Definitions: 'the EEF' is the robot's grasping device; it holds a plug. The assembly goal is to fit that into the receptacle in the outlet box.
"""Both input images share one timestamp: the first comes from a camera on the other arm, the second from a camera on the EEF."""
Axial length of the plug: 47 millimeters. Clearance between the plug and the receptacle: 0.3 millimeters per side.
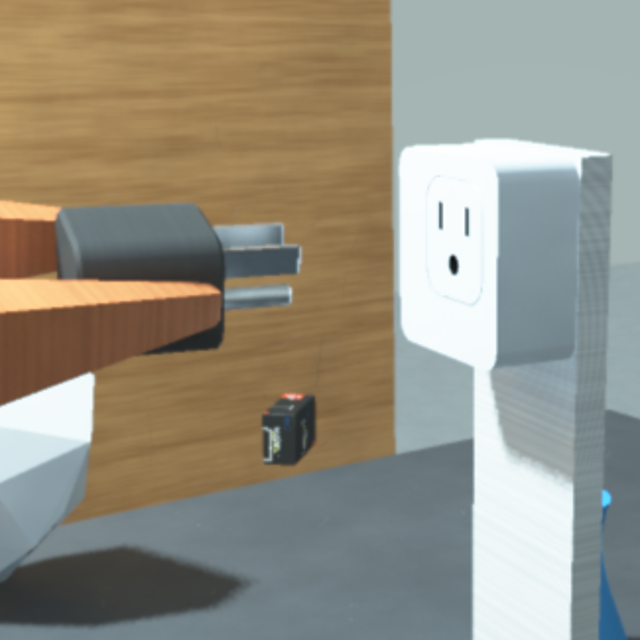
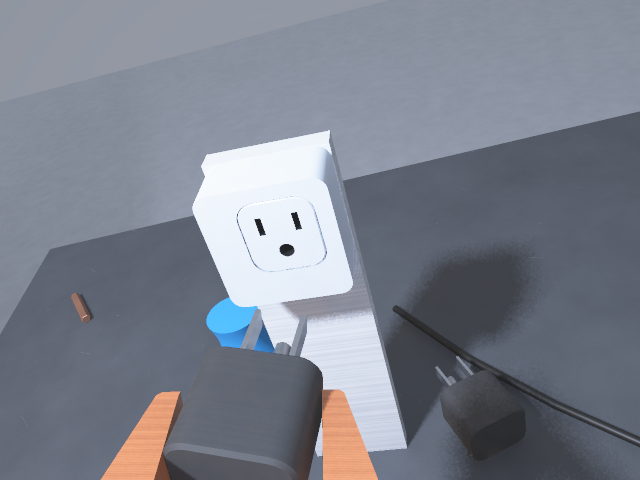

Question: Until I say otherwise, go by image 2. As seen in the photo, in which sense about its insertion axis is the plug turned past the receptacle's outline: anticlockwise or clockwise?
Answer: clockwise
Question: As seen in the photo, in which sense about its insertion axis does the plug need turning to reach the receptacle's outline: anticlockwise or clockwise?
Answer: anticlockwise
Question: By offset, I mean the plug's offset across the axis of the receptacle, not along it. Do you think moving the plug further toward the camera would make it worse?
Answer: No
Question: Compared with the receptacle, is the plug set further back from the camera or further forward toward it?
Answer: Further back
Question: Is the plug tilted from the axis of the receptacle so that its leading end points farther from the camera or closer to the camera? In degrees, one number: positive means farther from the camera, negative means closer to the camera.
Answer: -3.1
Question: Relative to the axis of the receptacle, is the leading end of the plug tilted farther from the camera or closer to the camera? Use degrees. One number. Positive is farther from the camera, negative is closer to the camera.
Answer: -3.1
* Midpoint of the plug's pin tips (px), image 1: (290, 269)
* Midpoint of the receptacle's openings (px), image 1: (453, 240)
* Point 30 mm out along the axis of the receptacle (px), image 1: (338, 249)
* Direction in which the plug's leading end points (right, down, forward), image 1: [0.90, -0.10, 0.42]
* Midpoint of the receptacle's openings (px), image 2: (282, 236)
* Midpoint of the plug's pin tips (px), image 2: (282, 332)
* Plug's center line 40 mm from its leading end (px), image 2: (240, 459)
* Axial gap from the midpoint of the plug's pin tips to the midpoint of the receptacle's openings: 43.8 mm
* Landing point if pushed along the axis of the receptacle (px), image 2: (297, 240)
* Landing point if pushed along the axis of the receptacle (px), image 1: (463, 254)
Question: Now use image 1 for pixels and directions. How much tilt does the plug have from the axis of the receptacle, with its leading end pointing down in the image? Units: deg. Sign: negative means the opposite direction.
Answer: 1.3
